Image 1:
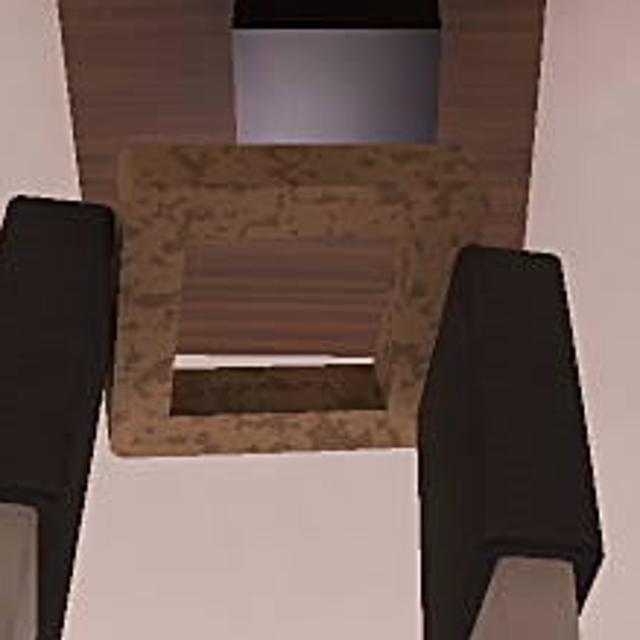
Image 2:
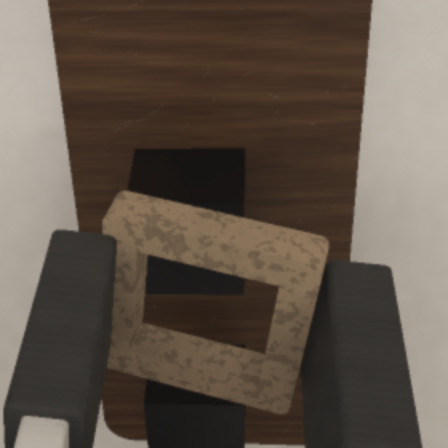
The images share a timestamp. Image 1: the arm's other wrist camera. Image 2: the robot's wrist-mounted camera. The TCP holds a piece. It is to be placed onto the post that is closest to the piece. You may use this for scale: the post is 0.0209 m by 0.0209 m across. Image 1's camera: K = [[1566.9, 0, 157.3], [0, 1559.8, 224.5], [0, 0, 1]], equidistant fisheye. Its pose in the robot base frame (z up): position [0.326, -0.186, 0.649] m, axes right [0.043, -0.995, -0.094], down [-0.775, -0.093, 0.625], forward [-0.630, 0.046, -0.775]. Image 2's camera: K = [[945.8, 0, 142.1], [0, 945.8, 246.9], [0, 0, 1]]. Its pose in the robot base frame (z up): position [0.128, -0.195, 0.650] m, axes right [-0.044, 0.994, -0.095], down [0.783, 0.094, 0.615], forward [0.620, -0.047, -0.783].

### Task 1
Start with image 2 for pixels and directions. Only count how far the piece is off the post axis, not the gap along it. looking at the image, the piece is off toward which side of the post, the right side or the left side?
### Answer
the right side
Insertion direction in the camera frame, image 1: [0.09, -0.63, 0.77]
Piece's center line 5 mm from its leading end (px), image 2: x=203, y=312

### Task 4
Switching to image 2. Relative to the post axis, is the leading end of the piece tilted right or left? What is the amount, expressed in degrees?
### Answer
11° right

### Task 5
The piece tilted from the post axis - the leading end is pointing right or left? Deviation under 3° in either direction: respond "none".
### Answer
Right
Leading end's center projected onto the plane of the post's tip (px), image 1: x=286, y=166
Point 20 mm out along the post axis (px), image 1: x=336, y=236

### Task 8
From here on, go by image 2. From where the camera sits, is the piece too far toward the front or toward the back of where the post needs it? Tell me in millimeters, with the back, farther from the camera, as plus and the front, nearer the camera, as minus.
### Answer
-7 mm
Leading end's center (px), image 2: x=210, y=291
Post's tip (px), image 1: x=336, y=114

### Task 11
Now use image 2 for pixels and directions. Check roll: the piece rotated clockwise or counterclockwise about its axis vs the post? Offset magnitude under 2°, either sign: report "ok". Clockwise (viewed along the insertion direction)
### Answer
Clockwise

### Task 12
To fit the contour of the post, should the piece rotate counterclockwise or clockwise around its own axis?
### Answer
Counterclockwise
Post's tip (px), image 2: x=186, y=250
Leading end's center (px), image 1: x=280, y=282
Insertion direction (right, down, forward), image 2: [0.10, -0.61, 0.78]

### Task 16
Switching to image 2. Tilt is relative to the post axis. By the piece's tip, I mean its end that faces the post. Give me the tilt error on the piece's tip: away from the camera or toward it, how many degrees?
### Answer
Toward the camera, 2°

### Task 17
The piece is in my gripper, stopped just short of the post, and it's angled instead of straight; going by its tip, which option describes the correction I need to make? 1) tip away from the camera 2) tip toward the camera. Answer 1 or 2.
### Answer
1
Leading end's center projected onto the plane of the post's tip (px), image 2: x=214, y=221
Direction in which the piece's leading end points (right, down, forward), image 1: [-0.10, -0.60, 0.79]
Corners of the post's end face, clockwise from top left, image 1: x=231, y=29, x=441, y=29, x=434, y=195, x=239, y=194
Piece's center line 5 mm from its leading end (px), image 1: x=289, y=316
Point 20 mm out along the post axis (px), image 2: x=179, y=325
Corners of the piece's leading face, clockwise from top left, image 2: x=117, y=187, x=331, y=236, x=294, y=385, x=109, y=337

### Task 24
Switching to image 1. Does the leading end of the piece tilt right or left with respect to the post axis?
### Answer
Left

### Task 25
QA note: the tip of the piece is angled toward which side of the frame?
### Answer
Left
